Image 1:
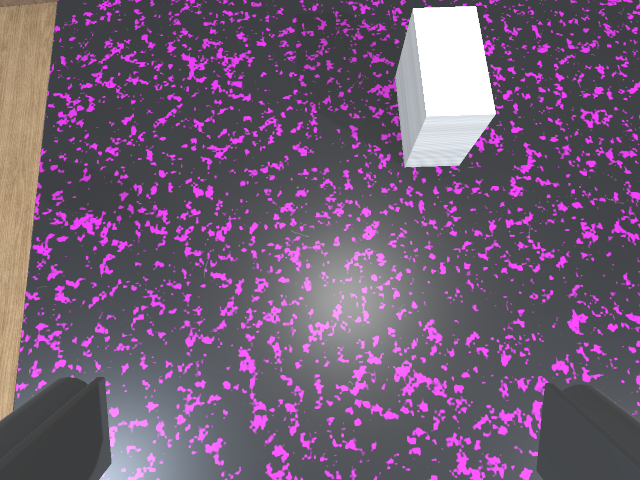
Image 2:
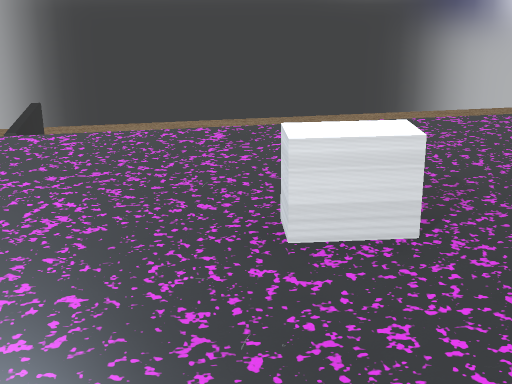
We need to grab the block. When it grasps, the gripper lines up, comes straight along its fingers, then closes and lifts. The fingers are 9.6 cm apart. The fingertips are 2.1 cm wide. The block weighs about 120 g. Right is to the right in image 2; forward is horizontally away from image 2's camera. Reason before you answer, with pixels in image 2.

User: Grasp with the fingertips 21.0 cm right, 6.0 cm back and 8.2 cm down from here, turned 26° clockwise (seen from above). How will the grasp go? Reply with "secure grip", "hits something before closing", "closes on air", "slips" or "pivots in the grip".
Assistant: Open fingertips: [415, 164] and [448, 121]
Their height above the table: 4.8 cm
Way in: clear.
The fingers overlap it by 1.3 cm from their tips.
They meet a corner or a slope.
That's too steep for friction to hold.
Answer: slips
